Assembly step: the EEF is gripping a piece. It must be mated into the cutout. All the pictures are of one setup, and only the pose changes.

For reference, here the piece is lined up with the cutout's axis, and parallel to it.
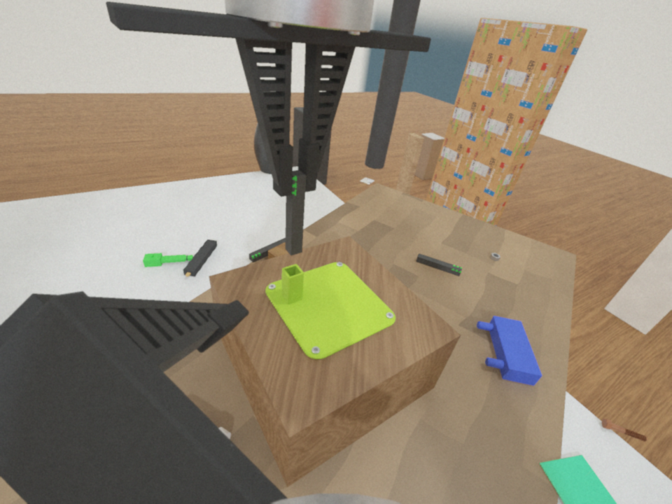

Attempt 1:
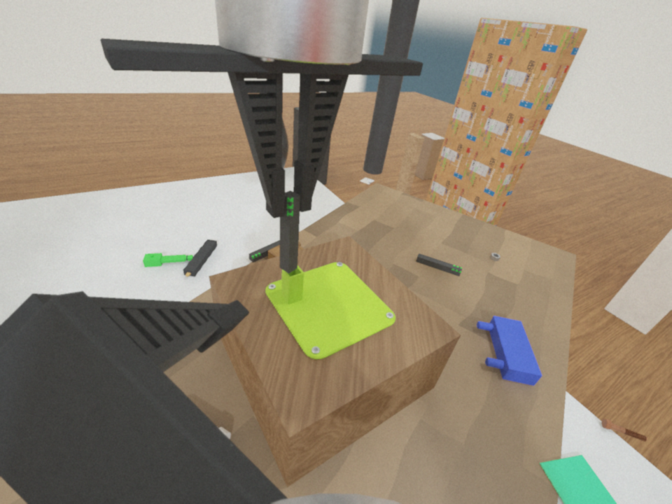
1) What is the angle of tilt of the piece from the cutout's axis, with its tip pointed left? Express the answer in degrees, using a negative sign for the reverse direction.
0
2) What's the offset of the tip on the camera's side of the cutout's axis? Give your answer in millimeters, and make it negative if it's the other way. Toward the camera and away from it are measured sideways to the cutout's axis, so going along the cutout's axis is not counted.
4.3
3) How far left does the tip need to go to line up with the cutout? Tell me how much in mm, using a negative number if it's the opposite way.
-2.7
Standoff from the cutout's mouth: 5.4 mm

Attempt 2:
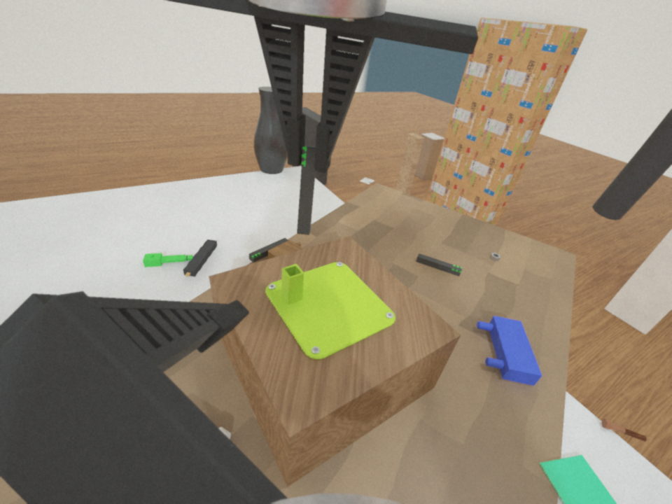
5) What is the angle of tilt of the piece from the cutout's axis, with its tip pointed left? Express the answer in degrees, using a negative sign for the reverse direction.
2
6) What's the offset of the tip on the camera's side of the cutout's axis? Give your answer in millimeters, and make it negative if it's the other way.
-6.8
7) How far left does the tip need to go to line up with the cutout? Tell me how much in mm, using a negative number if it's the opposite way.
5.5
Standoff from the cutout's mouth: 24.6 mm

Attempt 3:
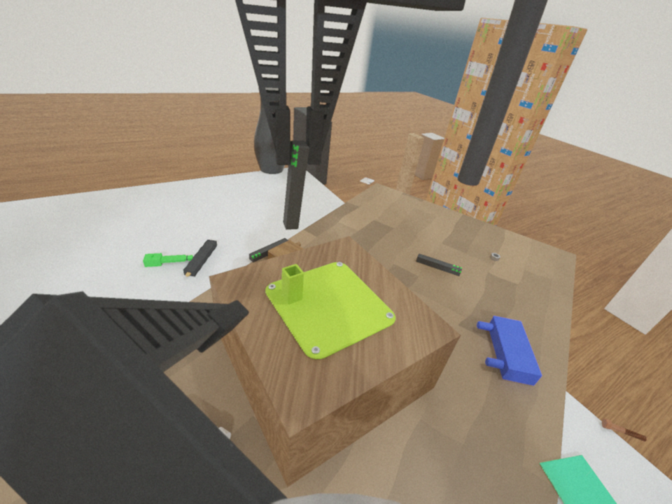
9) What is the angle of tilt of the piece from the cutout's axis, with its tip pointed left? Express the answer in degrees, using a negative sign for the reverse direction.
4
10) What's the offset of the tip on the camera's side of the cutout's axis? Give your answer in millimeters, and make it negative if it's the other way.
-3.6
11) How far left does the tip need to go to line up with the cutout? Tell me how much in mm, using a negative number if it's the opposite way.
-2.2
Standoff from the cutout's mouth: 30.8 mm

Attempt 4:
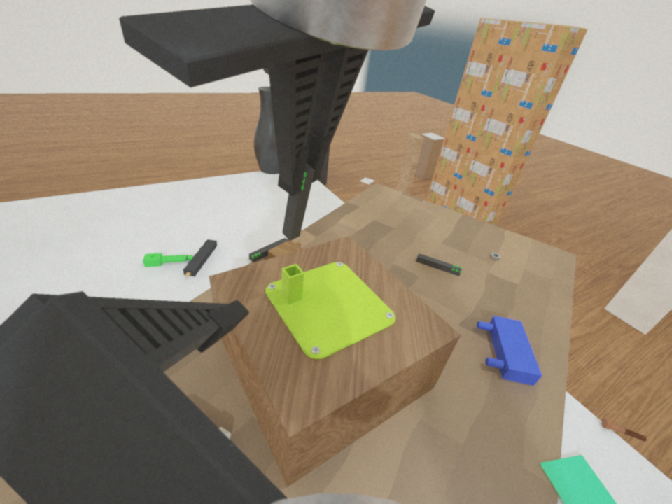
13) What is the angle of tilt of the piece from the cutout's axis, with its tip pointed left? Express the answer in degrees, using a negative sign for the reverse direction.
6
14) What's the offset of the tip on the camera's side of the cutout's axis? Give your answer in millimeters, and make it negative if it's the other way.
-4.0
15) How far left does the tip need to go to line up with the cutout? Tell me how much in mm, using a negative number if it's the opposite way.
-1.9
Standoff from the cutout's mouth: 24.4 mm

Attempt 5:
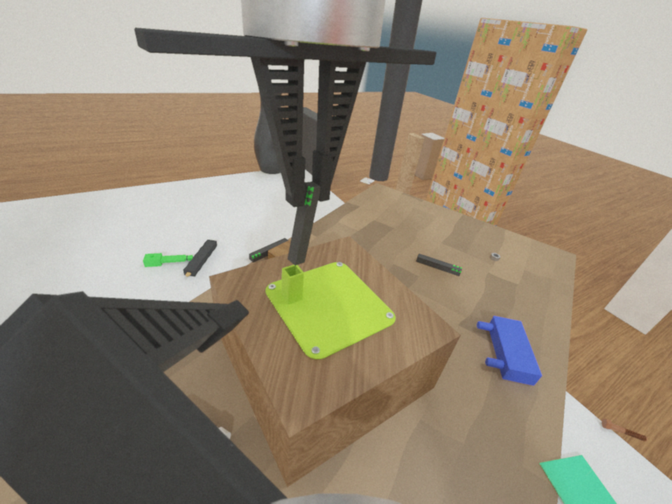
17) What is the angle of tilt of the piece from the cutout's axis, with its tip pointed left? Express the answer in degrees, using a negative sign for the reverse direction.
8
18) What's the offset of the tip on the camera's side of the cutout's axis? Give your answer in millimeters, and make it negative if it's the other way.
3.0
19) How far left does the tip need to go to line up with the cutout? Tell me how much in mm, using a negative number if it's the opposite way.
1.6
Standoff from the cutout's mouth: 10.0 mm

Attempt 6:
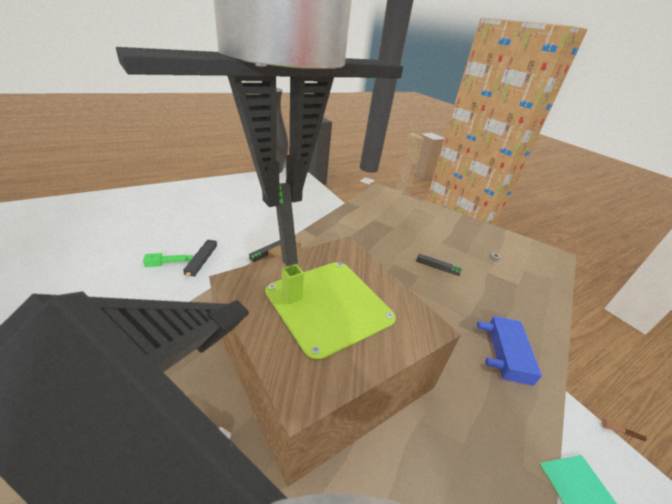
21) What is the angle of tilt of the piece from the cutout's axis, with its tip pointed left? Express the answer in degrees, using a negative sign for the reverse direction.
-7
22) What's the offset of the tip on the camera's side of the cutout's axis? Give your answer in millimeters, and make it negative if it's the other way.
-3.5
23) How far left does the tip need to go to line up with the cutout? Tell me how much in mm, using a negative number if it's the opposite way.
-1.8
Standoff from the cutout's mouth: 3.3 mm

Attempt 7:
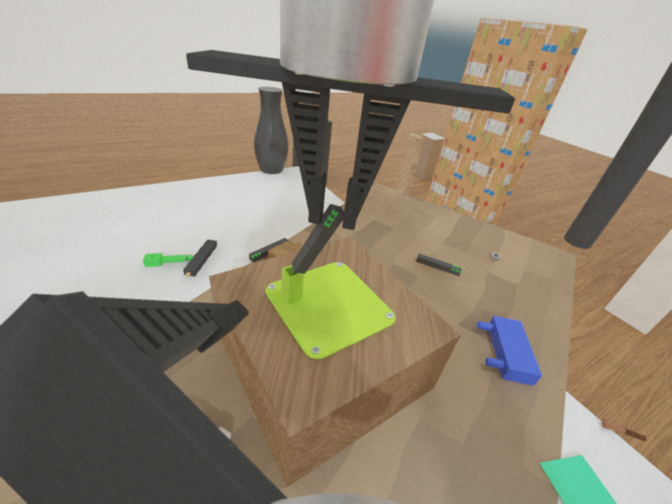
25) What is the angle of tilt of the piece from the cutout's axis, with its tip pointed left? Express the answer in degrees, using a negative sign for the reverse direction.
23
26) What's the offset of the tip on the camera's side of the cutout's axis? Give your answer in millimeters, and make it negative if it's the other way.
3.9
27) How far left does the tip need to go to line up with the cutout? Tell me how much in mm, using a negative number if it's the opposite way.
2.9
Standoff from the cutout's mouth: 4.8 mm
